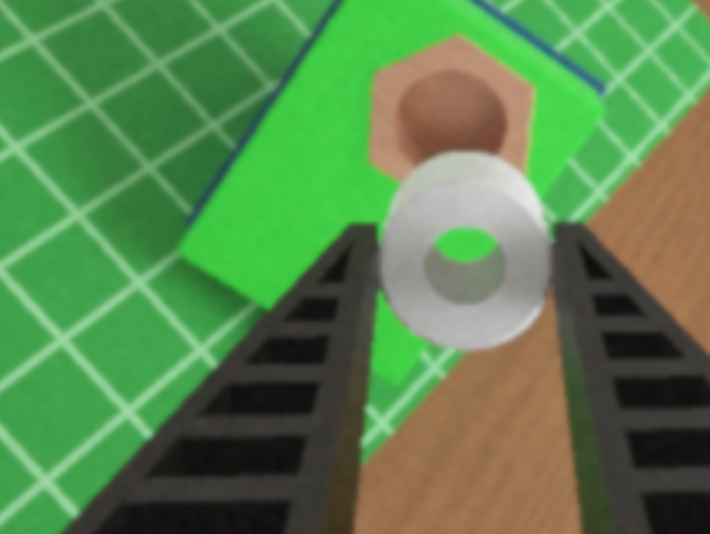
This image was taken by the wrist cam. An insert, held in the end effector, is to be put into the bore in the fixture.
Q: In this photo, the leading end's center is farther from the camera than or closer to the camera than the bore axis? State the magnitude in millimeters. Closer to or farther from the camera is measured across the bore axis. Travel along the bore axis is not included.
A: closer, 0.8 mm
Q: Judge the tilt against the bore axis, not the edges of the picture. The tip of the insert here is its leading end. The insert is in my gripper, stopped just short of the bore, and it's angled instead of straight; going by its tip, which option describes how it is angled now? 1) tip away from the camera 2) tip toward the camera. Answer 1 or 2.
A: 1
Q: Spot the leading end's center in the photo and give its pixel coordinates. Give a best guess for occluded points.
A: [465, 227]
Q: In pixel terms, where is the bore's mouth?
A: [450, 125]
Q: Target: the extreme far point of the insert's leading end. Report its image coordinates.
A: [462, 301]
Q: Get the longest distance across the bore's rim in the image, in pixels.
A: 113 px
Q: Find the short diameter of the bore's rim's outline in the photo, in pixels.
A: 108 px
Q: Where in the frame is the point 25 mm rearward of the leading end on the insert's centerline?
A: [465, 259]
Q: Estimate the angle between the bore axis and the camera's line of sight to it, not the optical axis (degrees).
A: 16 deg
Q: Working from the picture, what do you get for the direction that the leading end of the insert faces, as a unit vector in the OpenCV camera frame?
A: [-0.04, -0.16, 0.99]
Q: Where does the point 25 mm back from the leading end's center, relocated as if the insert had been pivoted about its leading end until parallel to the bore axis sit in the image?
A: [465, 278]
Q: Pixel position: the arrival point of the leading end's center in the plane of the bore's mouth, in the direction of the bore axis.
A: [466, 123]
